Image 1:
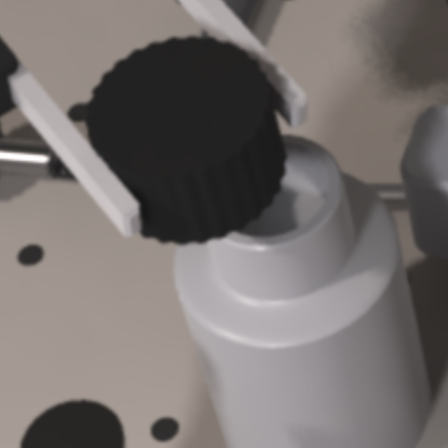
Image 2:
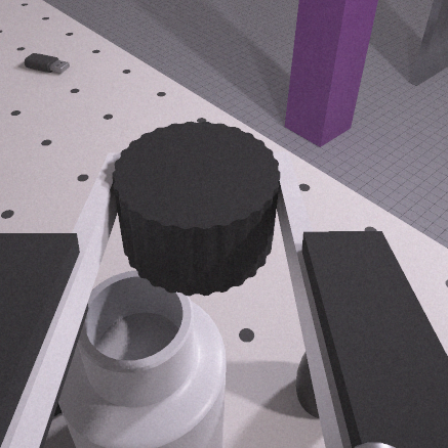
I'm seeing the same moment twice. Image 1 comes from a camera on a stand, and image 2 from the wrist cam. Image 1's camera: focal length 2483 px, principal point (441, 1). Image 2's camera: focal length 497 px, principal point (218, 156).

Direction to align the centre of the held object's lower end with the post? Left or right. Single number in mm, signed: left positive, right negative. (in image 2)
19
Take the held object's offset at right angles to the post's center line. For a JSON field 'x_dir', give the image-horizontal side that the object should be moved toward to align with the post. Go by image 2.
left
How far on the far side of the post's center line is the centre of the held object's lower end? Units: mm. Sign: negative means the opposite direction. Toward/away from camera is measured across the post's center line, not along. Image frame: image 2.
4
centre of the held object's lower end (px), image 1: (197, 172)
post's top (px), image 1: (269, 188)
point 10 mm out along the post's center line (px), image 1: (262, 161)
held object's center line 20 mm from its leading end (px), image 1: (179, 112)
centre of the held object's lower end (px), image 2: (198, 233)
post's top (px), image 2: (134, 315)
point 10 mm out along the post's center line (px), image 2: (131, 294)
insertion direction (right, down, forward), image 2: [-0.01, 0.78, 0.62]
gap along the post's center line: 27 mm
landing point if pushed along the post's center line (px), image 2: (199, 297)
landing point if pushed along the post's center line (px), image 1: (219, 249)
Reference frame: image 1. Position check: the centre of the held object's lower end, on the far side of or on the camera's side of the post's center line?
camera's side
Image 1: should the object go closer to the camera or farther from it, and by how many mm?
farther from the camera, 13 mm
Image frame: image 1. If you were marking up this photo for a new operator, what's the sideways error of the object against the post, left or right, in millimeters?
Left, 14 mm
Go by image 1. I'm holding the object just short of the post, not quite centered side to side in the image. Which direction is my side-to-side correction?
Rightward.
